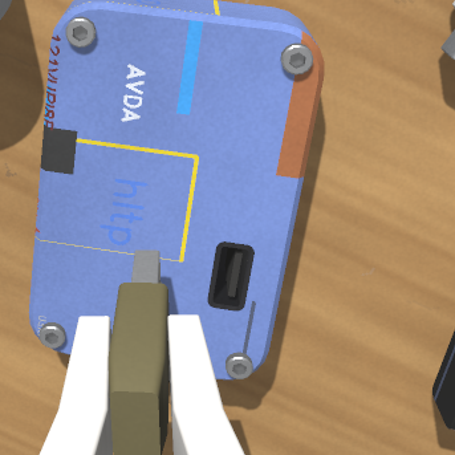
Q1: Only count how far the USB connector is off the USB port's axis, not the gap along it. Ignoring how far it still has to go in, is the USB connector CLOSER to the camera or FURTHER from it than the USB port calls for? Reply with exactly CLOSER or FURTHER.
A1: CLOSER

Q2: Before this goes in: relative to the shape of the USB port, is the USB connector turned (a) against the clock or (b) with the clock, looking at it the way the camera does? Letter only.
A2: a

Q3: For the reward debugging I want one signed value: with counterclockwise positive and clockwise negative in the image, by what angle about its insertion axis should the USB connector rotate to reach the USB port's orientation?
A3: -8.8°

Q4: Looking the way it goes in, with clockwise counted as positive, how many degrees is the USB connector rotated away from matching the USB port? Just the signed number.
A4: -8.8

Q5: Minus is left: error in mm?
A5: -15.3 mm

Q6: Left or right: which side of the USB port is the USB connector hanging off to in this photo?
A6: left
